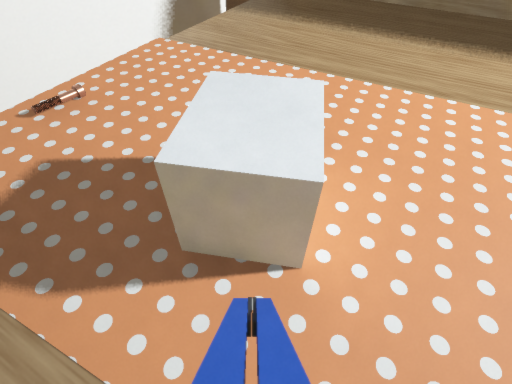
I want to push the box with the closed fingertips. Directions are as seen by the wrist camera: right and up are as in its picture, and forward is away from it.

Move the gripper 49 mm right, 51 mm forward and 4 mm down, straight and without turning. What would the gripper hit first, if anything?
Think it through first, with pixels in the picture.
Path of the gripper's tip: [252, 303] to [337, 277]
Height above the table: 68 mm to 29 mm
Nothing is in the way.
Answer: Nothing
